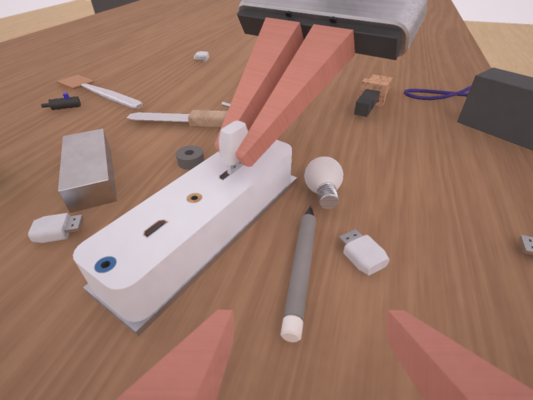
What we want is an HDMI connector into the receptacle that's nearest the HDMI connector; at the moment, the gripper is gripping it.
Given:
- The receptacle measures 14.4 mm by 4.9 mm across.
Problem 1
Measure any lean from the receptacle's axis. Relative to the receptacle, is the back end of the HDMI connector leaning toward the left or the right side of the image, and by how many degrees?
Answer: Toward the right side, 2 degrees
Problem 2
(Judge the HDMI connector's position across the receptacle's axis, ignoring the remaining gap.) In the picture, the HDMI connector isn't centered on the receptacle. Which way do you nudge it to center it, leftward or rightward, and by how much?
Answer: Leftward, 5.6 mm
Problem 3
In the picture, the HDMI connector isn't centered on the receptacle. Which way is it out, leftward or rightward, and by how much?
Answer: Rightward, 5.6 mm
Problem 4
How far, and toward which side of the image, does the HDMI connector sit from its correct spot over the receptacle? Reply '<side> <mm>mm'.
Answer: right 5.6mm
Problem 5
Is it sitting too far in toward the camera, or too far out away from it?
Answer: Too far in toward the camera
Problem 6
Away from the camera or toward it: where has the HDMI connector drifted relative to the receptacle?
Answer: Toward it
